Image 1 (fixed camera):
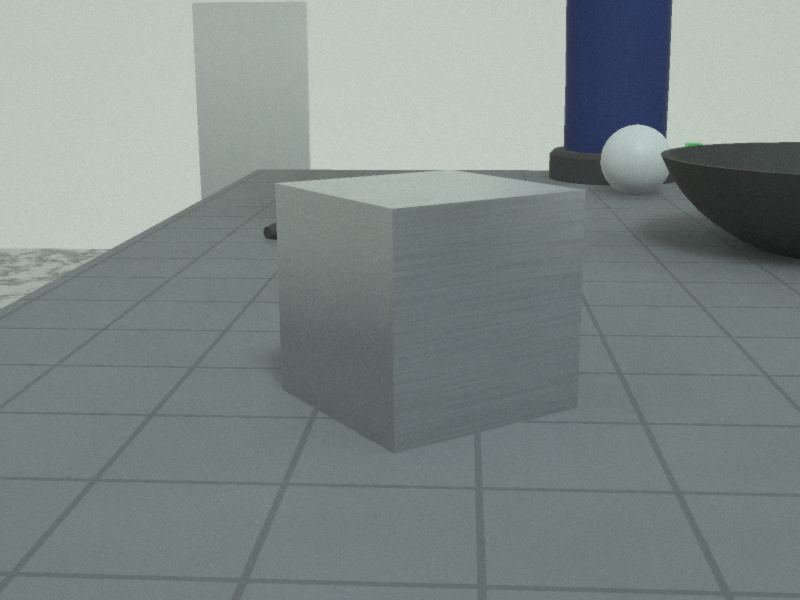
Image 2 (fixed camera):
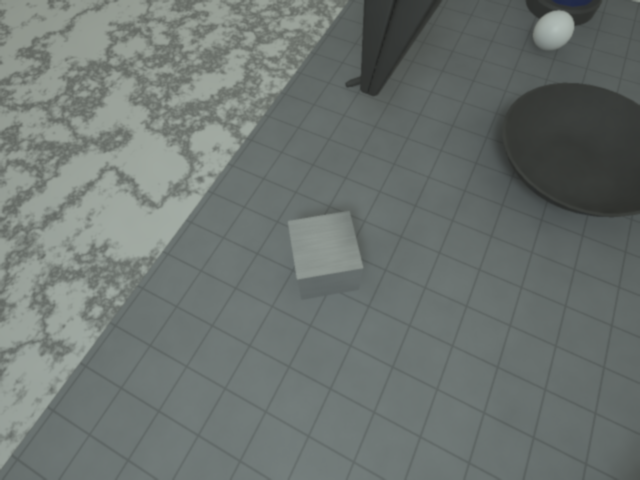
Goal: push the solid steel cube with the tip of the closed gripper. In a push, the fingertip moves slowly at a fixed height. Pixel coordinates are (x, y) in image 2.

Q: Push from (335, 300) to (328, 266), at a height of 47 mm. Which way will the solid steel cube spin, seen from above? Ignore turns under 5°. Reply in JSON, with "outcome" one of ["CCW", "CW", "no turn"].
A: {"outcome": "no turn"}
